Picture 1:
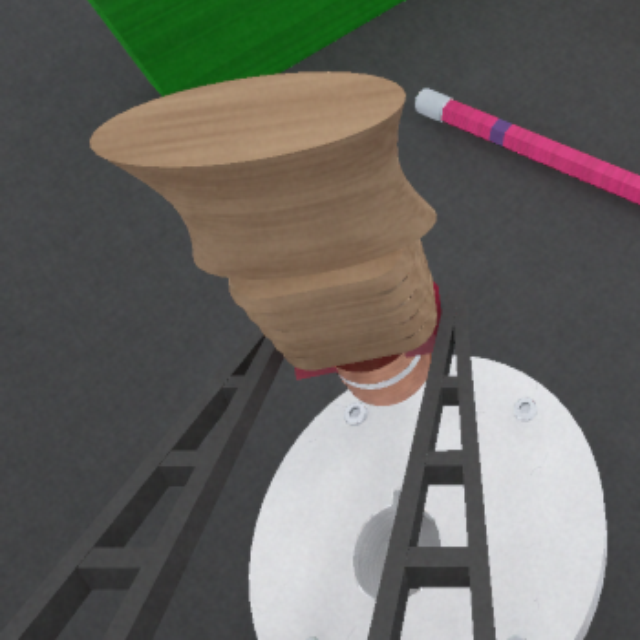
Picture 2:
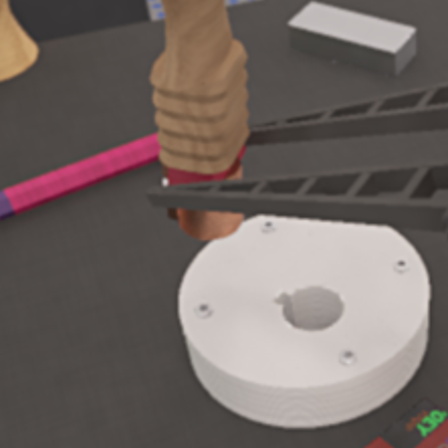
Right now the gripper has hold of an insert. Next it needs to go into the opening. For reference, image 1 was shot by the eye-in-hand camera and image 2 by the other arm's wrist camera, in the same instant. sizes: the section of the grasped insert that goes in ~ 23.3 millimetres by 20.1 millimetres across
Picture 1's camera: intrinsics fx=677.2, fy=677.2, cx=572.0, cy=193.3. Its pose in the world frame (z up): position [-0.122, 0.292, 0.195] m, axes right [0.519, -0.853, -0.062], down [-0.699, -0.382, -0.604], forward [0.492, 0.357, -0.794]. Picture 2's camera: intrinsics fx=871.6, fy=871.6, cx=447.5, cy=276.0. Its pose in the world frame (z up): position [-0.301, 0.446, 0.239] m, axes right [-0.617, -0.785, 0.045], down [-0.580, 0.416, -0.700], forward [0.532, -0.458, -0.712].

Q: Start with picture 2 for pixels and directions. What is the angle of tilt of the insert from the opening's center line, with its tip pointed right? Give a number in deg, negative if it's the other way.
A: -5
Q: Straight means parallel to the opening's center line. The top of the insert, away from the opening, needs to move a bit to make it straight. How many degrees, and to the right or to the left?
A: 5° to the left
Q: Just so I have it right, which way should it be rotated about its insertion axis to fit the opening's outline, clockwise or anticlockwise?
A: Clockwise
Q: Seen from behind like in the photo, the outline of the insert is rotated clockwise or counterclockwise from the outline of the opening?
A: counterclockwise
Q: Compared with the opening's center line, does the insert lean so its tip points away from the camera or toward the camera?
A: Toward
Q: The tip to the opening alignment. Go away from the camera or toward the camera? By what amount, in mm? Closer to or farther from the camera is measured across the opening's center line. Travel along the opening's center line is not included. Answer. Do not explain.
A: Toward, 19.7 mm
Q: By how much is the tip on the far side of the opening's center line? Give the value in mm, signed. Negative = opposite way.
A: 19.7
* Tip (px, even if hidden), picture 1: (389, 364)
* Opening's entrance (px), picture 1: (396, 550)
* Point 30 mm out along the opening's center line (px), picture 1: (355, 522)
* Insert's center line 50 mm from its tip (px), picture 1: (332, 261)
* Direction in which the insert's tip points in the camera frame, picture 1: [-0.03, 0.56, 0.82]
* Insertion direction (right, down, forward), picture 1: [0.06, 0.60, 0.79]
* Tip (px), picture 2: (211, 221)
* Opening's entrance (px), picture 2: (313, 307)
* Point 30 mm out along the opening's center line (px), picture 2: (307, 242)
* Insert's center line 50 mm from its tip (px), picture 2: (201, 84)
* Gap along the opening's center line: 26.5 mm
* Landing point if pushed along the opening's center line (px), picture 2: (222, 278)
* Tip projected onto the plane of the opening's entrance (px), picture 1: (416, 404)
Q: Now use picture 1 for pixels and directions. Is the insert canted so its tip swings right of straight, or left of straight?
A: Left
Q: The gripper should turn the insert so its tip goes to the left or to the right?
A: So the tip goes to the right.
